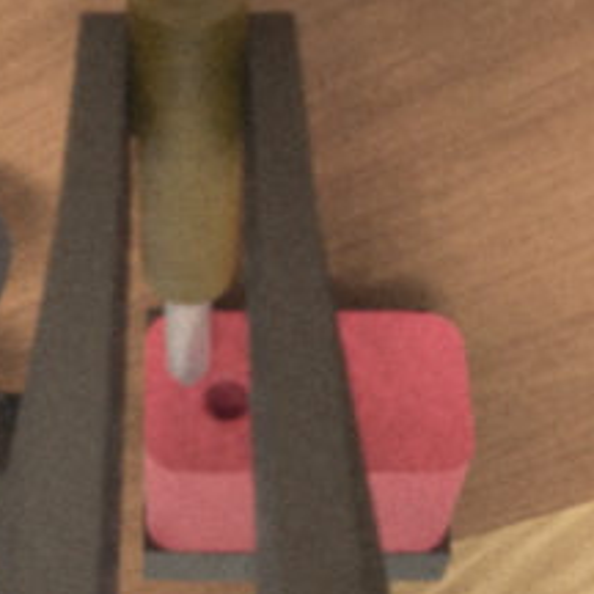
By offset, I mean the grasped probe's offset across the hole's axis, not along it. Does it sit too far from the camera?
Yes.

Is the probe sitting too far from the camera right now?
Yes

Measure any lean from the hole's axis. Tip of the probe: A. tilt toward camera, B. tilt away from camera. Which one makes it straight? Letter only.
A

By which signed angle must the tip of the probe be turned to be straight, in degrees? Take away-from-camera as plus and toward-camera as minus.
-4.4°

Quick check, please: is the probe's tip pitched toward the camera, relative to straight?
No

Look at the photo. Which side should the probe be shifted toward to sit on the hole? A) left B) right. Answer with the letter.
B

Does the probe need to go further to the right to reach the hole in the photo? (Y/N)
Y

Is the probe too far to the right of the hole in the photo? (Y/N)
N
